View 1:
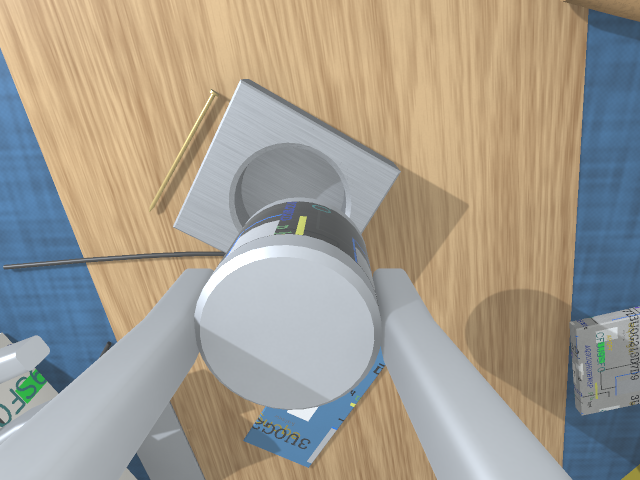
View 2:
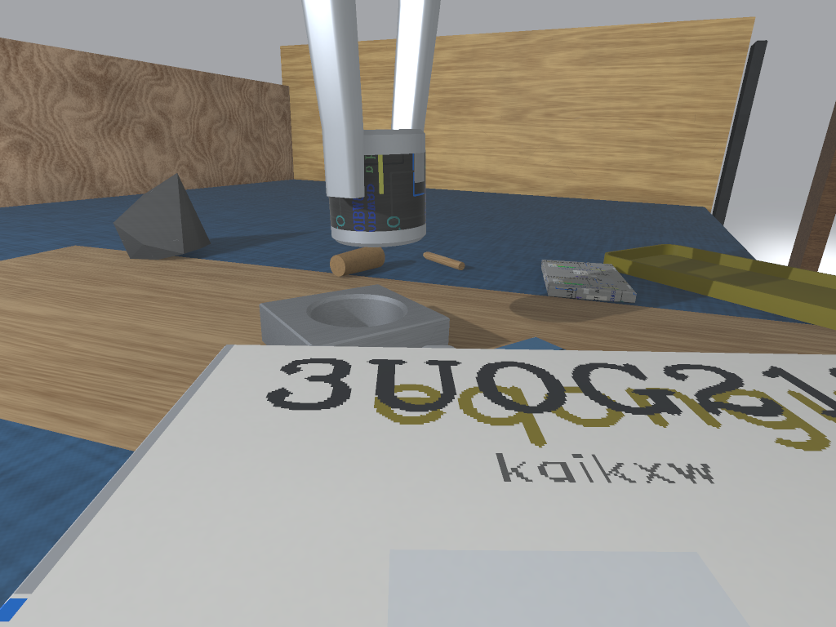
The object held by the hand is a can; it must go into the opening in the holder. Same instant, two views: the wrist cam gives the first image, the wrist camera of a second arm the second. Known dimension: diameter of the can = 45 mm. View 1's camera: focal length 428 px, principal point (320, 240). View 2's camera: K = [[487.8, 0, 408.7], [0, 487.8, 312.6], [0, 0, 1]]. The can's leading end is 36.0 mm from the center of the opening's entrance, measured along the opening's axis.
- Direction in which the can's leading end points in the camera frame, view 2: [0.02, 0.94, 0.35]
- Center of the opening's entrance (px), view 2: (357, 309)
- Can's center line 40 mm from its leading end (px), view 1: (290, 319)
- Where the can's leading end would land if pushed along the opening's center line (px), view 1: (304, 225)
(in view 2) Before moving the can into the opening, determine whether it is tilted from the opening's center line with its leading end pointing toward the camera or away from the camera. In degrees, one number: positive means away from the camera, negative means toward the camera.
0
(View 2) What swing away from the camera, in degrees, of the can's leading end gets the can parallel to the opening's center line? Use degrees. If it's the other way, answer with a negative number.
0
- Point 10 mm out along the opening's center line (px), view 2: (357, 289)
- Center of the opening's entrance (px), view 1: (290, 204)
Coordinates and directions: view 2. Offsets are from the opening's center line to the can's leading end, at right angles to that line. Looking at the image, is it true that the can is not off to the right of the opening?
No
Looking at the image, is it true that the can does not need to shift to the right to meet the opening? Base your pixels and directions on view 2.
Yes
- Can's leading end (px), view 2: (379, 237)
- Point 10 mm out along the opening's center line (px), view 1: (288, 212)
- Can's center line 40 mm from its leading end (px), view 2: (375, 150)
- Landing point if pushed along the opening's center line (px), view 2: (379, 308)
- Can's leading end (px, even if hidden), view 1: (301, 260)
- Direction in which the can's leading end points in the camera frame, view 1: [0.03, -0.33, 0.94]
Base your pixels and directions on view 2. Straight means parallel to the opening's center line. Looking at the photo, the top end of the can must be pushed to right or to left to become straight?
right
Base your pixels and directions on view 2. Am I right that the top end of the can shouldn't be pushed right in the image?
No
